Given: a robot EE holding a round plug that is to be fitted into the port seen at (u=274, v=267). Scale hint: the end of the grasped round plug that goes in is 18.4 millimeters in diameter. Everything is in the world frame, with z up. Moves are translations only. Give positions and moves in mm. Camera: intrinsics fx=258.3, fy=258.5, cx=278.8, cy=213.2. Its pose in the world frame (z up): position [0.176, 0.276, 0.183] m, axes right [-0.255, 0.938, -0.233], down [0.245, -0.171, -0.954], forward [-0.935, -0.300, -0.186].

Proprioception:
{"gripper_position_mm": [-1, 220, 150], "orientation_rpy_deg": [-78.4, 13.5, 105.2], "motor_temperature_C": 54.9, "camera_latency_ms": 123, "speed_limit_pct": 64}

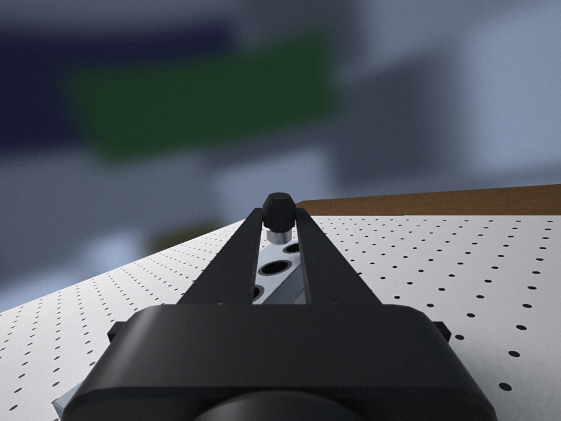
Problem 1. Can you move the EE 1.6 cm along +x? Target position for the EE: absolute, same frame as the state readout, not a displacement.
[15, 220, 150]
